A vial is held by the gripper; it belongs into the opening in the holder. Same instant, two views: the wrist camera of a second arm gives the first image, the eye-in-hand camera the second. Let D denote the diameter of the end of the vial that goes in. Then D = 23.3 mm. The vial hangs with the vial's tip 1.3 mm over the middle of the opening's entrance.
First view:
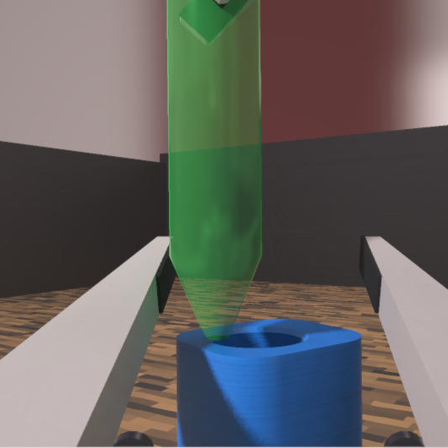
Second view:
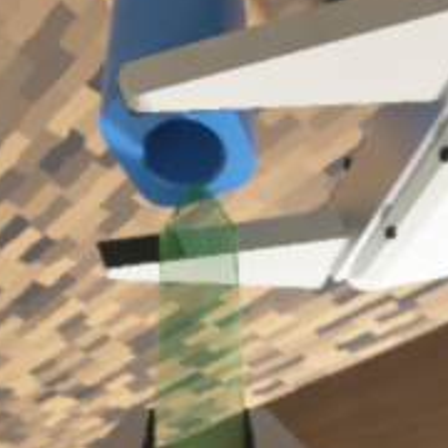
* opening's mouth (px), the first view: [258, 336]
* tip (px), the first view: [217, 337]
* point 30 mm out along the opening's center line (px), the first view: [256, 224]
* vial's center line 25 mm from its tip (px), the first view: [216, 239]
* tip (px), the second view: [199, 188]
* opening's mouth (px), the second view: [183, 156]
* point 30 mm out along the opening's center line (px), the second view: [181, 230]
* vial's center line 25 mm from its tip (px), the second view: [199, 248]
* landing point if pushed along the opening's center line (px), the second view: [199, 185]
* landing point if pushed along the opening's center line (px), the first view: [217, 342]

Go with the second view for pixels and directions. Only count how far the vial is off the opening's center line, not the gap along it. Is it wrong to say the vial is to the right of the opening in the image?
No

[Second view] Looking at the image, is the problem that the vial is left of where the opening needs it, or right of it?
It's right of it.

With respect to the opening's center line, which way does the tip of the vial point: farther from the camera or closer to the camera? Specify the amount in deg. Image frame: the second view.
0°

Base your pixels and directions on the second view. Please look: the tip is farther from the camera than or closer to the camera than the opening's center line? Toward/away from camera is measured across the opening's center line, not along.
farther
